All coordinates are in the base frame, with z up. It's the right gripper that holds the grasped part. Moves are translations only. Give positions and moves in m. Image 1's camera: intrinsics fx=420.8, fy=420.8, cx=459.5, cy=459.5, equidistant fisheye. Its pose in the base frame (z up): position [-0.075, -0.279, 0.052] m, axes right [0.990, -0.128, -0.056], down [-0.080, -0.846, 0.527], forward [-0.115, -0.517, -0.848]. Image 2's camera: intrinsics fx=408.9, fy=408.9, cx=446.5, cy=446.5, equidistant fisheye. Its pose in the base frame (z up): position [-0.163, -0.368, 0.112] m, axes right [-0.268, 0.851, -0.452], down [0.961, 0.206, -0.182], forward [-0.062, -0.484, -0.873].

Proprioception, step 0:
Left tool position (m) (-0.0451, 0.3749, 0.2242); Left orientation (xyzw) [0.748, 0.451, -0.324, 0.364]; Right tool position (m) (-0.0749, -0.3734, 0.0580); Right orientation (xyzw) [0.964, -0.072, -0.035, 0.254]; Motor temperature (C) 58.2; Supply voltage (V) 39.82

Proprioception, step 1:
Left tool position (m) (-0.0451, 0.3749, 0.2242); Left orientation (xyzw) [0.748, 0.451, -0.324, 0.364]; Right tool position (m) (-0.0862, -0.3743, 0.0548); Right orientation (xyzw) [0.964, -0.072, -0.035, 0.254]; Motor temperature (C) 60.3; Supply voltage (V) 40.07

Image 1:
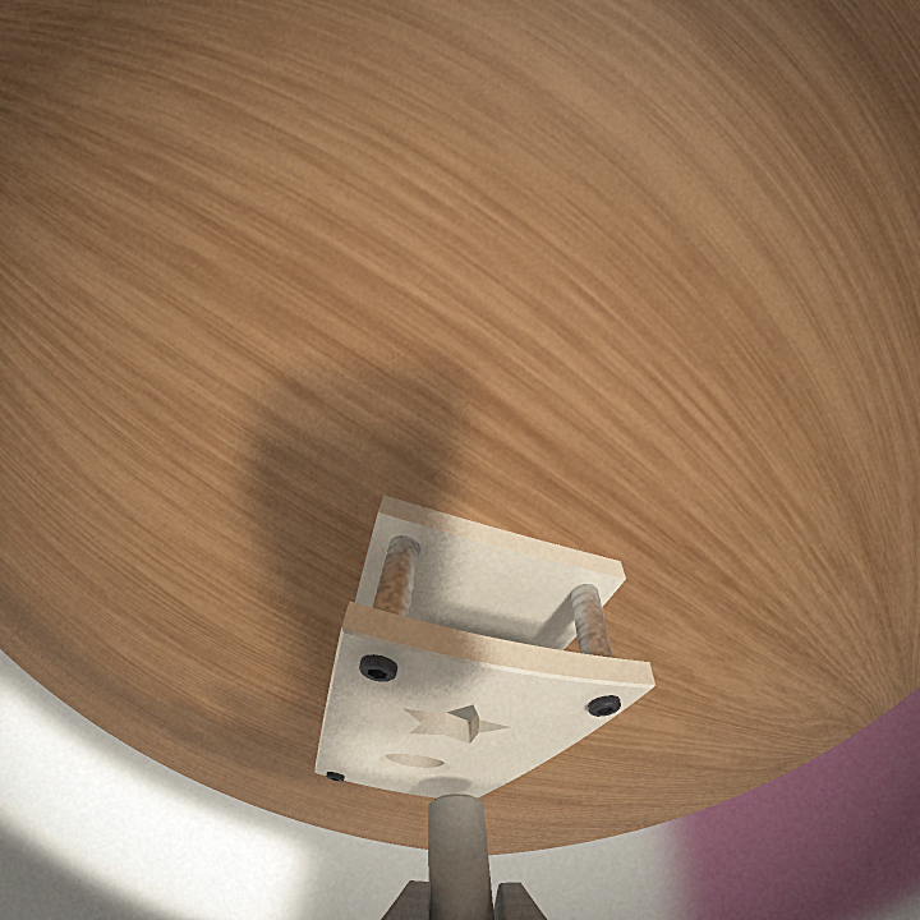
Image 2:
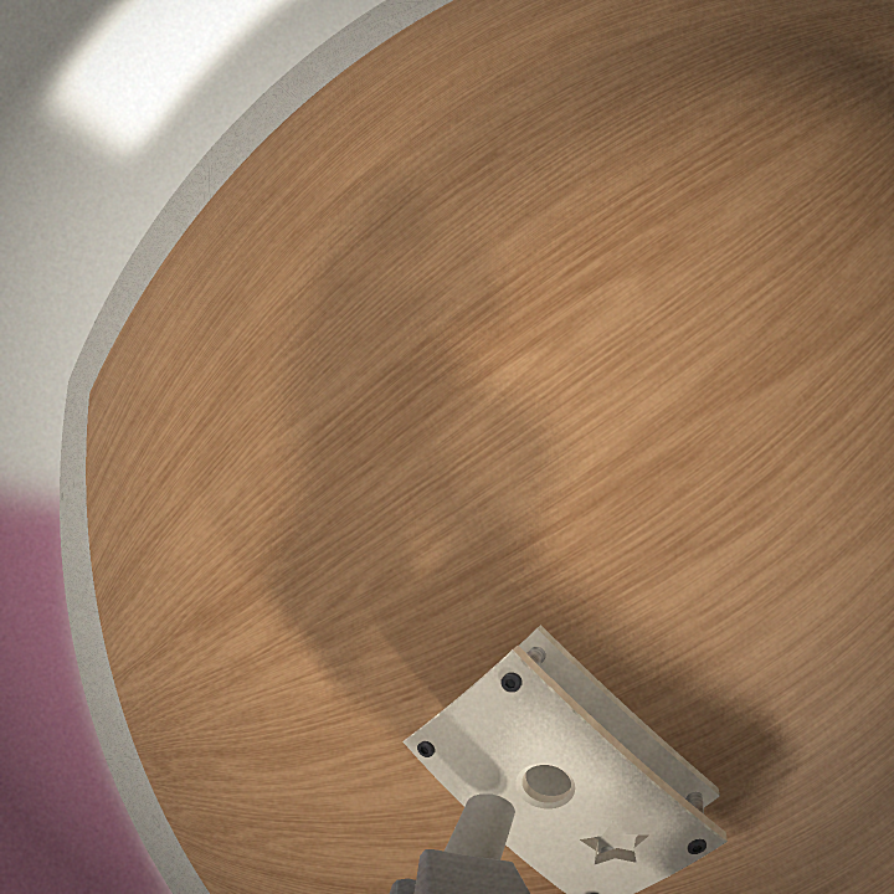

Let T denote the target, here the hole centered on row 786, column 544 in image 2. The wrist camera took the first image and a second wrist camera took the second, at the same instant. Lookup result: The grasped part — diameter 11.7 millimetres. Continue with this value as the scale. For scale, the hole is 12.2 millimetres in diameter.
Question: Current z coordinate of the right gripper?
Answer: 0.0548
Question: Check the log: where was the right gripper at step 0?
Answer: (-0.0749, -0.3734, 0.0580)
